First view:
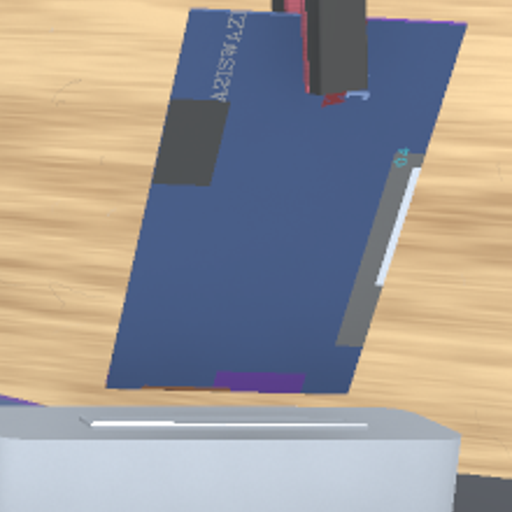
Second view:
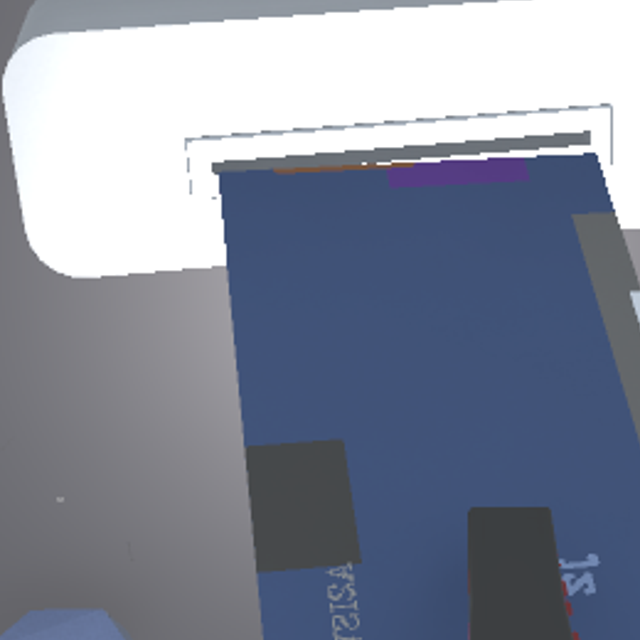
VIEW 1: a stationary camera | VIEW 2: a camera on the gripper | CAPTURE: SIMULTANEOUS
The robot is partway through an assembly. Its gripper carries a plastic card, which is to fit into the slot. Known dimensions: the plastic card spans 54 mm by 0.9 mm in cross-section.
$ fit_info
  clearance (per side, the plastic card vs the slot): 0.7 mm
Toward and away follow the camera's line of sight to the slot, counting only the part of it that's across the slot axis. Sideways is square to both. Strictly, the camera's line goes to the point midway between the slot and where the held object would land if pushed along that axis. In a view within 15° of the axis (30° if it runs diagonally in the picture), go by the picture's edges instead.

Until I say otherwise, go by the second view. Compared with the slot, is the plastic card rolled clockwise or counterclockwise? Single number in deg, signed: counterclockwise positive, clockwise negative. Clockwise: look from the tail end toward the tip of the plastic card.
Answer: -2.3

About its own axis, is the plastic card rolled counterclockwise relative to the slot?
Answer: No

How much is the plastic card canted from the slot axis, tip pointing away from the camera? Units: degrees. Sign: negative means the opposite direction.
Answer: -22.8

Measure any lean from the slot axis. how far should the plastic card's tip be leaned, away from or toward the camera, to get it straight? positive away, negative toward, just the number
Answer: +22.8°
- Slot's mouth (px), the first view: [224, 419]
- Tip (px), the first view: [227, 391]
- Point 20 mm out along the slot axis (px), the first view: [232, 327]
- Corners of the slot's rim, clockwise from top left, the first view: [100, 417], [342, 418], [346, 420], [103, 419]
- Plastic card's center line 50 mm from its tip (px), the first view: [283, 186]
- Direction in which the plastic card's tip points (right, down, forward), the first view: [-0.09, 0.77, 0.63]
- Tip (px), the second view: [410, 163]
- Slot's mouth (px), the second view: [403, 153]
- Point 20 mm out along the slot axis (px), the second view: [423, 194]
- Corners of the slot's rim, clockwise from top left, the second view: [212, 161], [589, 130], [589, 145], [214, 176]
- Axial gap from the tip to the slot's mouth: 0.0061 m
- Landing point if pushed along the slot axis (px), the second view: [404, 151]
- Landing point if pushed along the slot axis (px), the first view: [224, 418]
